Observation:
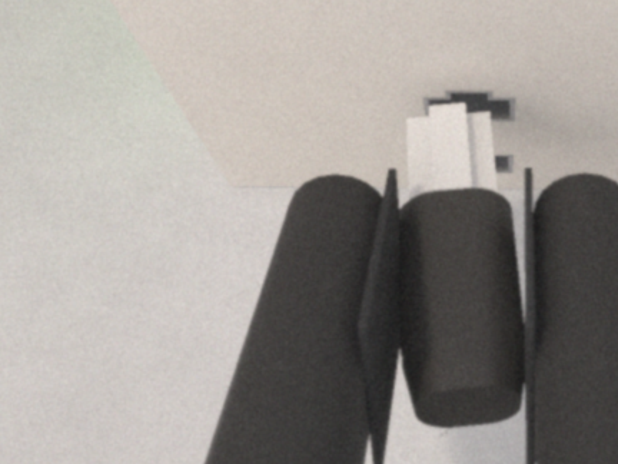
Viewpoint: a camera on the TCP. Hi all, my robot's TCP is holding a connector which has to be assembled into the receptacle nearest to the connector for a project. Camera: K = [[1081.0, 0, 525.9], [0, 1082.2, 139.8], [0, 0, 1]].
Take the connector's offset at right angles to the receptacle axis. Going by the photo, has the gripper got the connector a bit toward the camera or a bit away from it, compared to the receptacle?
A bit toward the camera, 4 mm.

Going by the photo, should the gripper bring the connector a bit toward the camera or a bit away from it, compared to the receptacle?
A bit away from the camera, 4 mm.

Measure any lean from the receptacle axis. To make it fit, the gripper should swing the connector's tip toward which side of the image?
Right

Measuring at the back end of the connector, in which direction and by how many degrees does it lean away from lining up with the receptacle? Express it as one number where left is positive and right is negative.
-4.3°

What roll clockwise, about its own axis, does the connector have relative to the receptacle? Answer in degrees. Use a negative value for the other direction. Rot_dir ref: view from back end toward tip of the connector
-1.4

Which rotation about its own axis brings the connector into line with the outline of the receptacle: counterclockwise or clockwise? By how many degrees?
Clockwise, 1.4°
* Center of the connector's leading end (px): (449,129)
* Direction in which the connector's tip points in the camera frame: [-0.10, -0.76, 0.65]

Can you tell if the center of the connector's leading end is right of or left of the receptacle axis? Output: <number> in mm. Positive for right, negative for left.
-3

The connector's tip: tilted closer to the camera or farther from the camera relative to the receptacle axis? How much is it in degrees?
Farther, 18.1°

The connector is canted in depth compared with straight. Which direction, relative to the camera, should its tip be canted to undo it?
Toward the camera
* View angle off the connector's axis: 48.6°
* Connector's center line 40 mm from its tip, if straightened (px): (440,417)
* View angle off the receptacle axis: 65.5°
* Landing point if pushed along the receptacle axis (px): (450,97)
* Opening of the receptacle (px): (469,109)
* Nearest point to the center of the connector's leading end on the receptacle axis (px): (469,141)
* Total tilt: 18.6°
